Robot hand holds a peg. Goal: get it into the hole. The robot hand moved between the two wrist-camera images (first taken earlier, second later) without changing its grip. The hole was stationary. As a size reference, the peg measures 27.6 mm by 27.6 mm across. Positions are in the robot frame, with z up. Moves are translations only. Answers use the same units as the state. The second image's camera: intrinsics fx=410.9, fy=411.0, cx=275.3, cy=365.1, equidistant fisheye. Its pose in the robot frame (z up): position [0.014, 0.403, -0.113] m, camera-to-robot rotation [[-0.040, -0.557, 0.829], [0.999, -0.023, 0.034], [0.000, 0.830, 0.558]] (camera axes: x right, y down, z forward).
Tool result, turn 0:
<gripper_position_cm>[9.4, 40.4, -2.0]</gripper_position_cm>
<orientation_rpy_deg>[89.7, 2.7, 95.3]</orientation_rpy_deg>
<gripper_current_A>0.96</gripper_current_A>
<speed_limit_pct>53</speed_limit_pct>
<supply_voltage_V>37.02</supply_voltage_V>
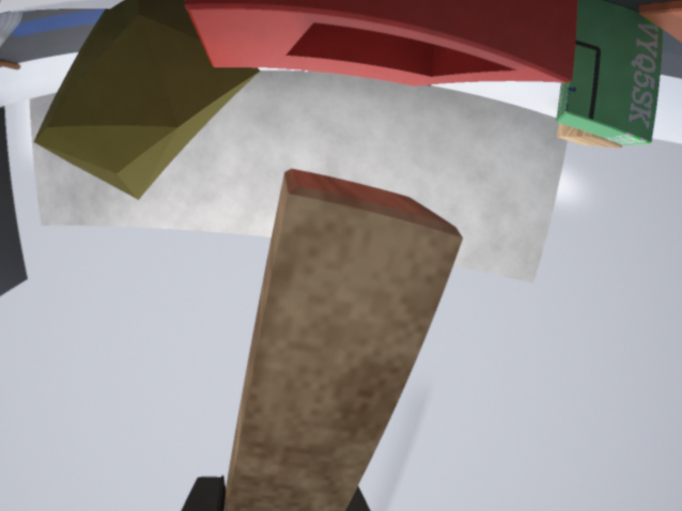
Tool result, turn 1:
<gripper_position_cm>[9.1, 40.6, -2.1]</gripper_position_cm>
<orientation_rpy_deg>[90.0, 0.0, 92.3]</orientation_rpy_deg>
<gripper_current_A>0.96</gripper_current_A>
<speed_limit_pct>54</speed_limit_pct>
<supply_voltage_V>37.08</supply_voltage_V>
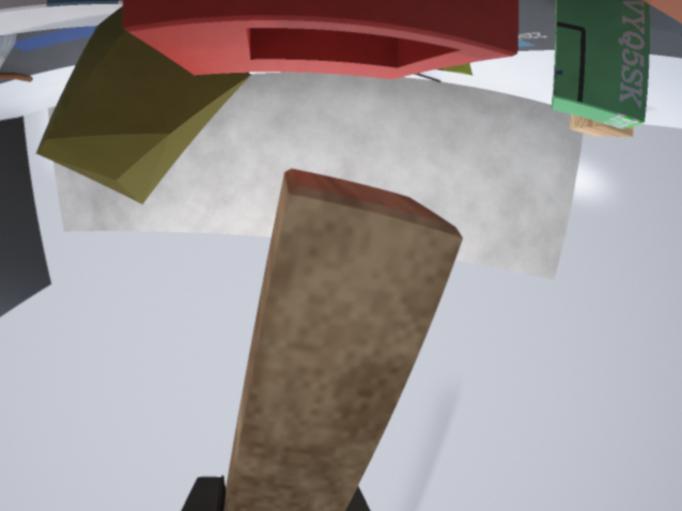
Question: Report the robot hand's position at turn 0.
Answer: [9.4, 40.4, -2.0]

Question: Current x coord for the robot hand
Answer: 9.1
